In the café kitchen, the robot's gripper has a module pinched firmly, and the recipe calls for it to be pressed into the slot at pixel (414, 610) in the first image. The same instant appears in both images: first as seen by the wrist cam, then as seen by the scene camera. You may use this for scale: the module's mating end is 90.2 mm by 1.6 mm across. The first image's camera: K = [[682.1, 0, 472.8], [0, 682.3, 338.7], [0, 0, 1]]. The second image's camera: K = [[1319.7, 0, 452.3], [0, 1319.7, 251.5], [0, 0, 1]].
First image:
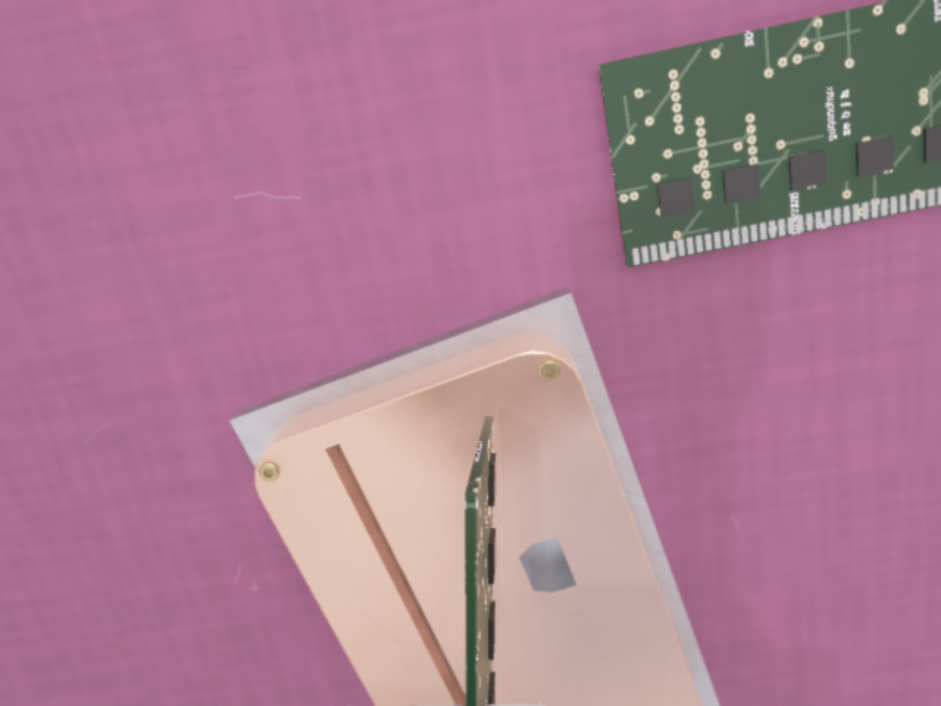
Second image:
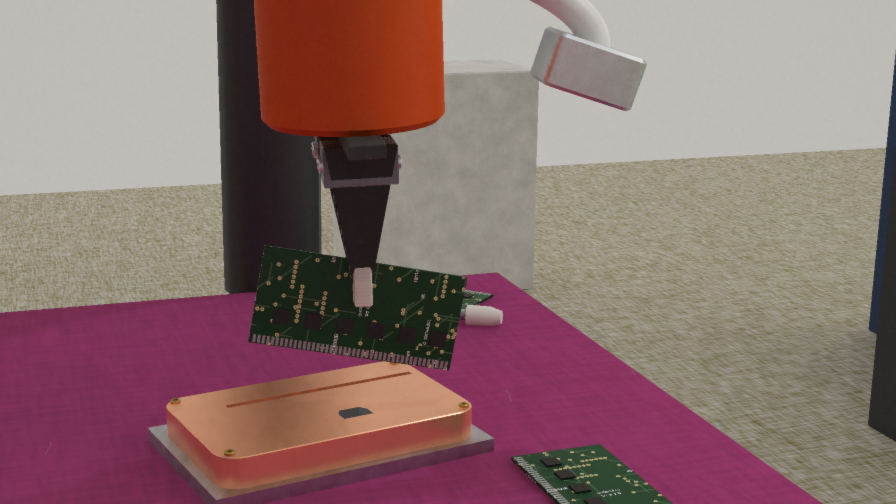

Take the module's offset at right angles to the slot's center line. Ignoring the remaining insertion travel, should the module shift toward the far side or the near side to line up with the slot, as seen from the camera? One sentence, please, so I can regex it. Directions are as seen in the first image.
It should shift toward the far side.
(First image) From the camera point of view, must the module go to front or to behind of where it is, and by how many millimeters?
To behind, 12.6 mm
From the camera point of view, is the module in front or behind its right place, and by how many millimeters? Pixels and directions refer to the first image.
In front, 12.6 mm
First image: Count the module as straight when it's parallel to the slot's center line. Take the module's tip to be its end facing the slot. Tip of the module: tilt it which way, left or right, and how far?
5° to the left
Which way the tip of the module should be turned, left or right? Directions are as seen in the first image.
It should be turned to the left.
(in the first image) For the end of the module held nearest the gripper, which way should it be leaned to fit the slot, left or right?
right
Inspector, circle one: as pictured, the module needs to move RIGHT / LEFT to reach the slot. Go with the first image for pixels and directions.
Left
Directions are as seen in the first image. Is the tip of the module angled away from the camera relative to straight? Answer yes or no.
yes
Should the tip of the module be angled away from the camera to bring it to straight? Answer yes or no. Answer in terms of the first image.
no
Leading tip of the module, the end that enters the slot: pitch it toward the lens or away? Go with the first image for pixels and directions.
Toward the lens
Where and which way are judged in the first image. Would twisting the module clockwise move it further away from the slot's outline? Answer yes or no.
Yes
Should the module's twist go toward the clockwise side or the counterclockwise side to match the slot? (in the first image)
counterclockwise
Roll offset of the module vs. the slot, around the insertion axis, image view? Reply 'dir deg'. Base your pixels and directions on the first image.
cw 21
